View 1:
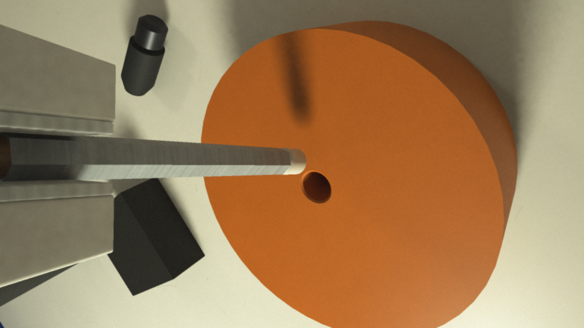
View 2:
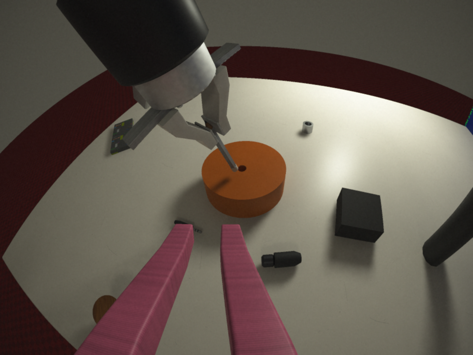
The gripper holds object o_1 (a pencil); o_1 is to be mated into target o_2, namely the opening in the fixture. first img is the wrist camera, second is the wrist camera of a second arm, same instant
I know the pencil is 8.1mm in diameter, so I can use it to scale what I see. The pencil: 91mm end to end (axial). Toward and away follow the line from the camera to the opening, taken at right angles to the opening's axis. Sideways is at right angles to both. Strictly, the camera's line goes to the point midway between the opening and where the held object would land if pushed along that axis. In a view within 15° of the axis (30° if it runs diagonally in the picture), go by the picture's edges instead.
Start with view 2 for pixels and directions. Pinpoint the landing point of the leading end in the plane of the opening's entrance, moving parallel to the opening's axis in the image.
[235, 173]
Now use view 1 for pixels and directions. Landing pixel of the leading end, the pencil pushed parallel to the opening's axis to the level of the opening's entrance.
[308, 154]
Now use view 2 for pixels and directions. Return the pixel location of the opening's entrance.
[241, 168]
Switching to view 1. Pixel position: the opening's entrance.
[315, 187]
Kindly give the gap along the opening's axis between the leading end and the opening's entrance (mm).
7 mm
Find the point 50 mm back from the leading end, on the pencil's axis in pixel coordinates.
[168, 159]
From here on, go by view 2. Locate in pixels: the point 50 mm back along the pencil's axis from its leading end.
[220, 146]
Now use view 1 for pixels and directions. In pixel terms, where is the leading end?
[297, 161]
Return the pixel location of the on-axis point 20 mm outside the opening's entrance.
[283, 213]
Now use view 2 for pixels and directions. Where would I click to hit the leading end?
[235, 169]
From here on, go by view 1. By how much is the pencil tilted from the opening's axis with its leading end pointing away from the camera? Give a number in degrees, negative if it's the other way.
11
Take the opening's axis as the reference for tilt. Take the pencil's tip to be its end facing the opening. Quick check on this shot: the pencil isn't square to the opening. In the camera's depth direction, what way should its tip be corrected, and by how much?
Toward the camera, 11°
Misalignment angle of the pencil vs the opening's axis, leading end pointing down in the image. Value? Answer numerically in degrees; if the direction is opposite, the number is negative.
17
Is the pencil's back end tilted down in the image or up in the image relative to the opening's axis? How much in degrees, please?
up, 17°
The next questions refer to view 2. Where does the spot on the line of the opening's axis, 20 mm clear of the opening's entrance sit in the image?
[241, 156]
